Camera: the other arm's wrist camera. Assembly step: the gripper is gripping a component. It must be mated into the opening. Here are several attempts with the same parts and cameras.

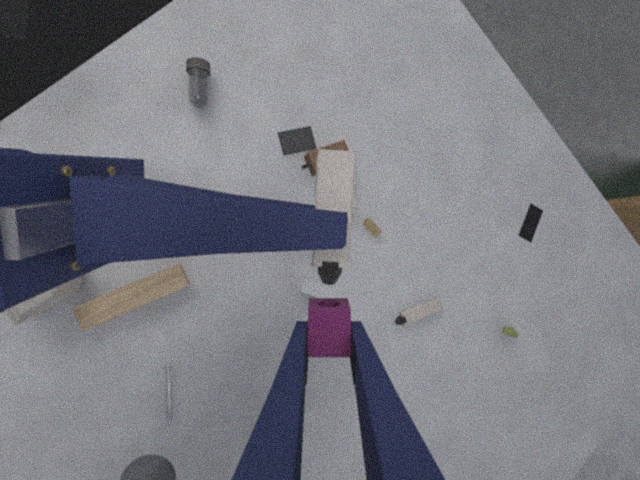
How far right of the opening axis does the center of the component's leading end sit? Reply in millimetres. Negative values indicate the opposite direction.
0.0
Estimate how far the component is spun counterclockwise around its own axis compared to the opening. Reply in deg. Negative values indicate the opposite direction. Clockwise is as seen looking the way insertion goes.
0
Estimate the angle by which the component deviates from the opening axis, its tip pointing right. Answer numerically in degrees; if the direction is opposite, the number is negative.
-3
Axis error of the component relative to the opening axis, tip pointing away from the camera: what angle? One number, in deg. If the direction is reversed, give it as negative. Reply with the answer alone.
3
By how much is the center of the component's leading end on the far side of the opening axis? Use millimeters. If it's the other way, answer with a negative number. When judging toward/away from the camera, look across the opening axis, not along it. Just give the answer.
-1.8
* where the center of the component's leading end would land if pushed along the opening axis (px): (328, 304)
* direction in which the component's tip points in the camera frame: [-0.05, 0.98, 0.20]

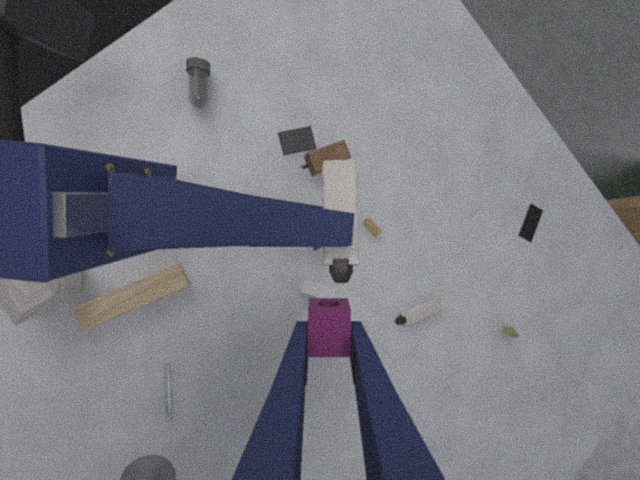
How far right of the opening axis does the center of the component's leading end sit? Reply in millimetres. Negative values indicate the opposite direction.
6.6
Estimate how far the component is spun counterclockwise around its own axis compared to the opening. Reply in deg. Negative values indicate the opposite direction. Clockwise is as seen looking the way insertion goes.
-5
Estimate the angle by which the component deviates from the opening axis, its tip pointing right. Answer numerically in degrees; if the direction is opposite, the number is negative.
1
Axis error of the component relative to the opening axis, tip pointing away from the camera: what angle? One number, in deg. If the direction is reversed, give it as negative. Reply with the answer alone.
-17
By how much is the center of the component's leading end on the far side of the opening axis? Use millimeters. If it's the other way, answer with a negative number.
0.7
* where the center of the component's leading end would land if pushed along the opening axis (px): (341, 303)
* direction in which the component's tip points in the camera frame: [0.01, 0.99, -0.16]

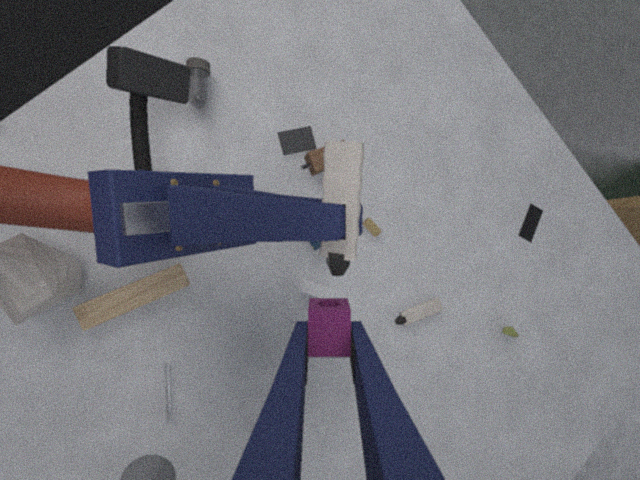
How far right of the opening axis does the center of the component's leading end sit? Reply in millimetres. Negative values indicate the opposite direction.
4.3
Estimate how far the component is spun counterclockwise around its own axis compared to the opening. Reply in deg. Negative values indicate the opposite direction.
-20
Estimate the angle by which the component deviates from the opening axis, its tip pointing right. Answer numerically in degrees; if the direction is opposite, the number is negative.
-3
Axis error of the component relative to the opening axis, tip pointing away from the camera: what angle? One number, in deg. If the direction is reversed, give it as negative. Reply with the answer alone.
6
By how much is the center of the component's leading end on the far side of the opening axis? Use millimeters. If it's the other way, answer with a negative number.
-0.3
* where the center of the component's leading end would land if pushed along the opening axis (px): (336, 304)
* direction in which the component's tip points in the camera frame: [-0.04, 0.97, 0.23]

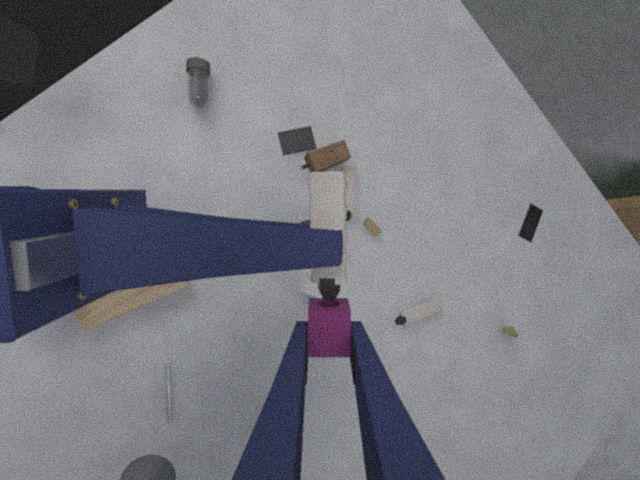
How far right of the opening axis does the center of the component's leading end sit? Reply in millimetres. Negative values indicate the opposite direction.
0.1
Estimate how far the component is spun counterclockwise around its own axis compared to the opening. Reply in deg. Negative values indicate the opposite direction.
-18
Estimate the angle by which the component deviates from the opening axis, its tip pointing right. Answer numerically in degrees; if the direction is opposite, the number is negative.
1
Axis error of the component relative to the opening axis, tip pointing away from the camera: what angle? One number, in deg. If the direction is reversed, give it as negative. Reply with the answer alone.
1
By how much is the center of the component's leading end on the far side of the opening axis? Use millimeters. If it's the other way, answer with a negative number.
2.0
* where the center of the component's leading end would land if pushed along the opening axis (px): (329, 302)
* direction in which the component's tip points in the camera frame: [0.02, 0.99, 0.15]

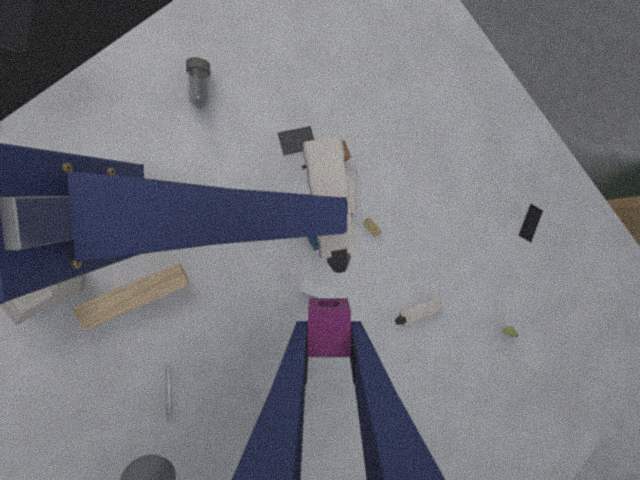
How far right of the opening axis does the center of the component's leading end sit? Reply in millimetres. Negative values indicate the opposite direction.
6.2
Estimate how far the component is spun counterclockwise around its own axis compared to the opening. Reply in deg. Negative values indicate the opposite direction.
10
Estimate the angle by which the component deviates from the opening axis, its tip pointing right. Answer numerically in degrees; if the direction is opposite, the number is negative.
8
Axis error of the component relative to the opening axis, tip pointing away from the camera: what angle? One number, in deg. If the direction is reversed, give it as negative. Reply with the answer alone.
6
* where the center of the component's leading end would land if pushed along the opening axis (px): (340, 303)
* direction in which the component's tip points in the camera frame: [0.15, 0.96, 0.22]

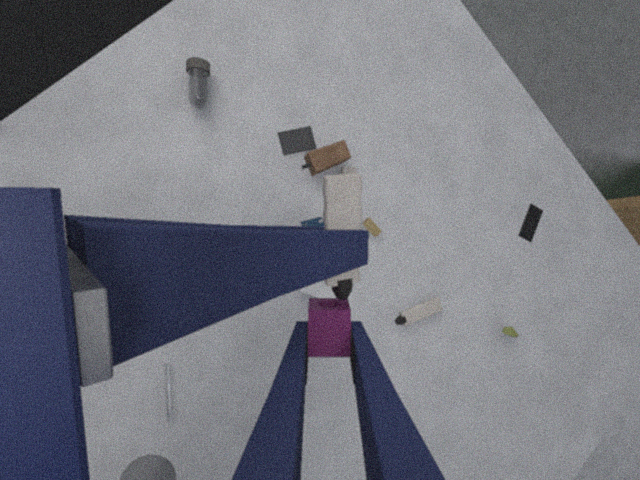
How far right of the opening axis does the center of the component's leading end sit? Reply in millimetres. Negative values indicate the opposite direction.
7.4
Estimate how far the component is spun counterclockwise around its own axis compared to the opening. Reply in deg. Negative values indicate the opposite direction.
18
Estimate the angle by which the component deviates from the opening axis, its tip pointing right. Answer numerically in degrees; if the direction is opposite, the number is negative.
1
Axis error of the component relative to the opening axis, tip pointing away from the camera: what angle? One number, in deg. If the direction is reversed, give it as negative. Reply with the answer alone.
13
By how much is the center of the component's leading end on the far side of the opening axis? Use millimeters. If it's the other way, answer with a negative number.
8.4
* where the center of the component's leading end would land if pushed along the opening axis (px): (342, 299)
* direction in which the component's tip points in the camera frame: [0.02, 0.93, 0.36]
